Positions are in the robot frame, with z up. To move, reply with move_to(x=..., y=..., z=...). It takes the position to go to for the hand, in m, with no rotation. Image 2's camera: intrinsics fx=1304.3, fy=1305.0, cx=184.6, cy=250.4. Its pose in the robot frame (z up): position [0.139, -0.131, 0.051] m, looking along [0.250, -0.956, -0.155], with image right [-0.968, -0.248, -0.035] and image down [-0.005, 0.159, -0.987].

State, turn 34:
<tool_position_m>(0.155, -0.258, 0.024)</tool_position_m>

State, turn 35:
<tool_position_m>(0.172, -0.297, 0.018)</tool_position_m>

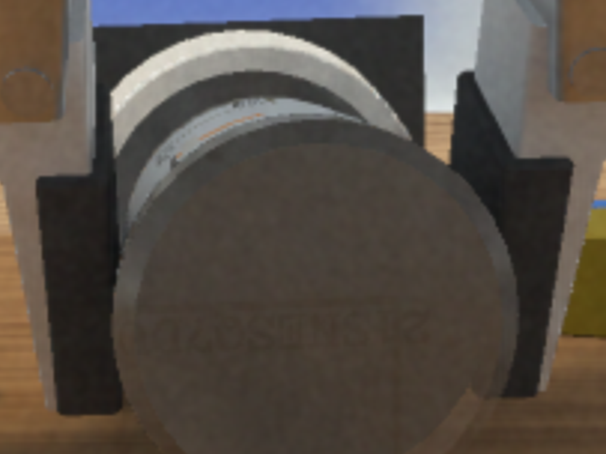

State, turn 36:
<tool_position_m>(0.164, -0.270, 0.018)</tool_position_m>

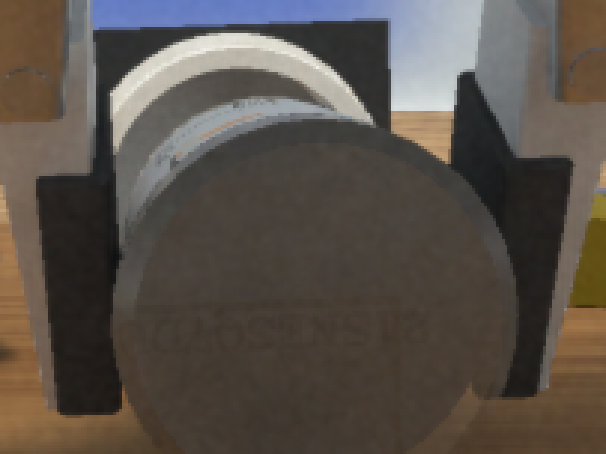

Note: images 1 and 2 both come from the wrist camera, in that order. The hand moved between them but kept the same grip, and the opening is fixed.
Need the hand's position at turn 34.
(0.155, -0.258, 0.024)
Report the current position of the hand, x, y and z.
(0.164, -0.270, 0.018)
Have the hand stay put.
move_to(x=0.164, y=-0.270, z=0.018)
